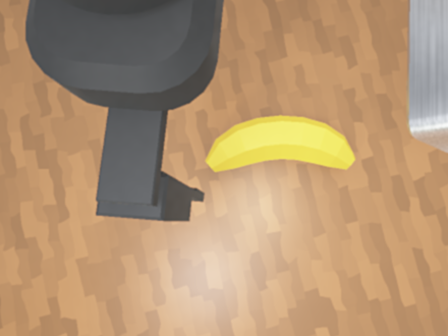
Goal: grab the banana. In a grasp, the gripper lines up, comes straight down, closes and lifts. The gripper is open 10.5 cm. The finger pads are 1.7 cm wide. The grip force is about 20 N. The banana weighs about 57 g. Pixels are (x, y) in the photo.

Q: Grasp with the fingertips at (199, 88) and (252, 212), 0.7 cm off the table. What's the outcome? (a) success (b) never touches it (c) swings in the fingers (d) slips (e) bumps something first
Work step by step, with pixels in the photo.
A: Way in: clear.
The fingers overlap it by 1.9 cm from their tips.
Width at the pads: 2.8 cm
Once gripped, the pads press on it about 10° from head-on.
Weight: about 57 g
Center of mass: (280, 143), 4.2 cm horizontally from the middle of where it's gripped
The pads can hold that.
Answer: a
